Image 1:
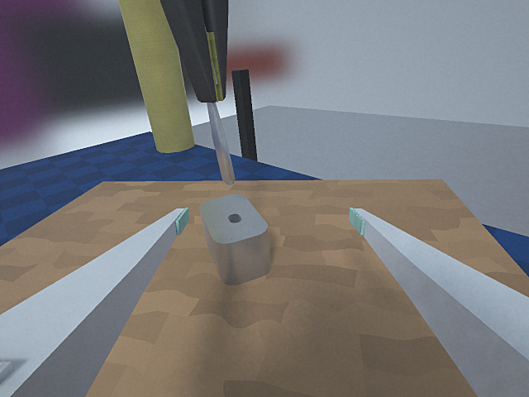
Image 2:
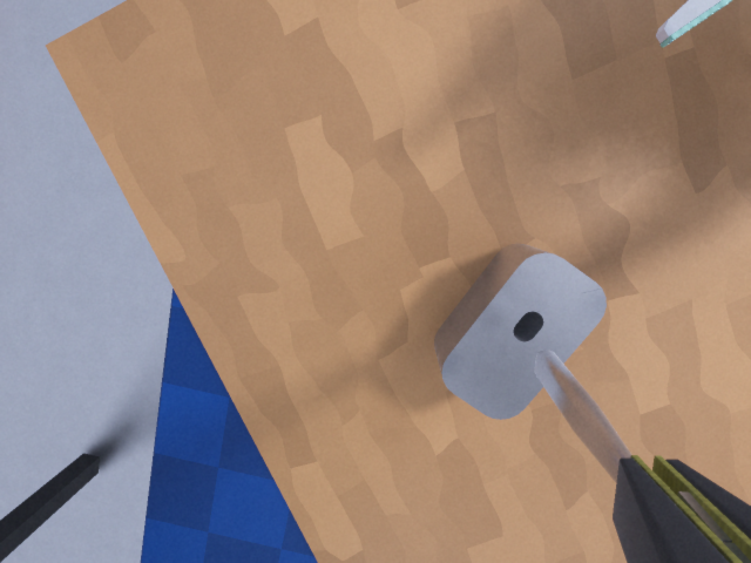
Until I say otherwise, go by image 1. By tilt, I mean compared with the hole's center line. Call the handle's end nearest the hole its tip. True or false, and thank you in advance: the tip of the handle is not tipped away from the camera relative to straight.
True
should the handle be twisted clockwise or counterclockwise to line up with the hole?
clockwise
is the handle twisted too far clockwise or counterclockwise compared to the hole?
counterclockwise
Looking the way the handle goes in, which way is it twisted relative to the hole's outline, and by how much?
Counterclockwise, 30°
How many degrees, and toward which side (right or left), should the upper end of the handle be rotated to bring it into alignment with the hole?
4° to the right
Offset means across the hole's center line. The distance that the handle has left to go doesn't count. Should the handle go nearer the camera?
Yes
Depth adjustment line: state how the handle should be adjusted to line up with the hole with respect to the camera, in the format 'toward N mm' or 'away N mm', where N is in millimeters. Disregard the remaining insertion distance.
toward 5 mm
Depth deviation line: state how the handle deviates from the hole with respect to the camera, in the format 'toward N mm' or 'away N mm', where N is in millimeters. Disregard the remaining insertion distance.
away 5 mm
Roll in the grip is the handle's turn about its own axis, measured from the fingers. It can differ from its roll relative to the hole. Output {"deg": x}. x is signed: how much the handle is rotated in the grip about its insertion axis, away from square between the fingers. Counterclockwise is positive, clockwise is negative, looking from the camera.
{"deg": -5}
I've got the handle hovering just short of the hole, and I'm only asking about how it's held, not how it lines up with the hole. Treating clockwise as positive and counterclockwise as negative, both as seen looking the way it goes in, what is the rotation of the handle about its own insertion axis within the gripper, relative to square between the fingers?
5°
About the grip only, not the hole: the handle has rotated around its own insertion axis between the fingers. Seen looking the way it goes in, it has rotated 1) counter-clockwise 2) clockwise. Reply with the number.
2
